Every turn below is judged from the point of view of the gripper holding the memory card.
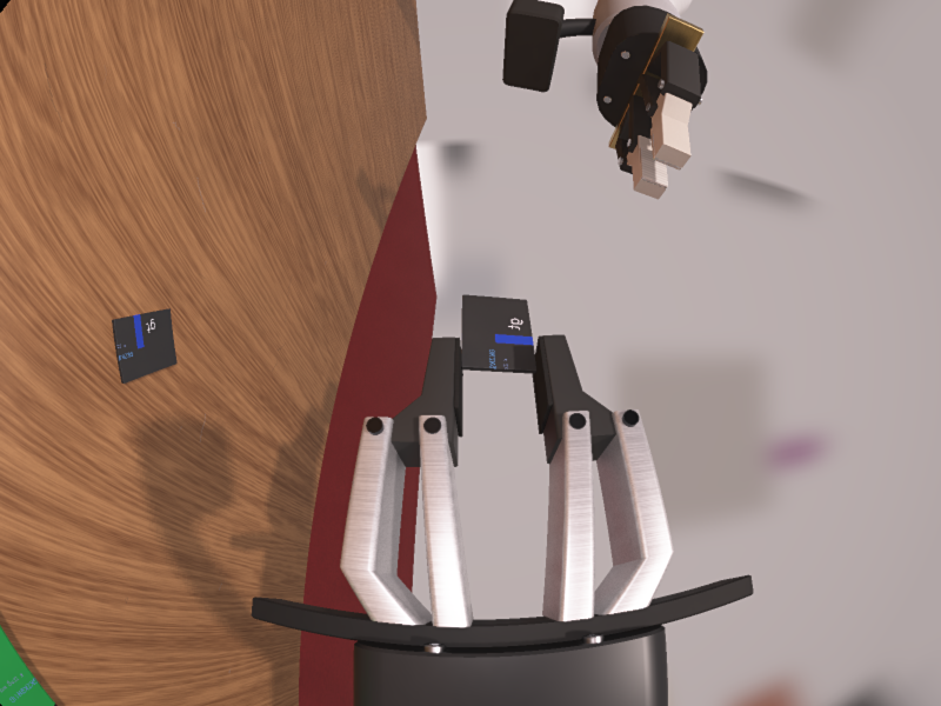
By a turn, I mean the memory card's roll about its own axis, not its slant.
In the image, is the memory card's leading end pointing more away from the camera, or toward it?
Away
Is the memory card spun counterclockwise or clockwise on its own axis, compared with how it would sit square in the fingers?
Clockwise
